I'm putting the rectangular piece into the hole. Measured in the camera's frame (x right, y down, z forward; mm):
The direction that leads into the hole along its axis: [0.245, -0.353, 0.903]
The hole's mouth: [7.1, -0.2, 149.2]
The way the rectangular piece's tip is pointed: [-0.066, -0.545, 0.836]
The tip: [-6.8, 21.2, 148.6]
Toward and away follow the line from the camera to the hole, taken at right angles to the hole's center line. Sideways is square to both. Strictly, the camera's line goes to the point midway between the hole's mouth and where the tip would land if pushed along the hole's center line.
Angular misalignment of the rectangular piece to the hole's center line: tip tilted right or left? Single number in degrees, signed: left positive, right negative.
21

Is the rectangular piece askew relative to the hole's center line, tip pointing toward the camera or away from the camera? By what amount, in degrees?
Toward, 3 deg

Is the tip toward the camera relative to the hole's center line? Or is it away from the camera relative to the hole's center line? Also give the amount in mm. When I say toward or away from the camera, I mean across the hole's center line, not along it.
Away, 22.7 mm

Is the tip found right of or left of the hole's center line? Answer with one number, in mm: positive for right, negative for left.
-1.2
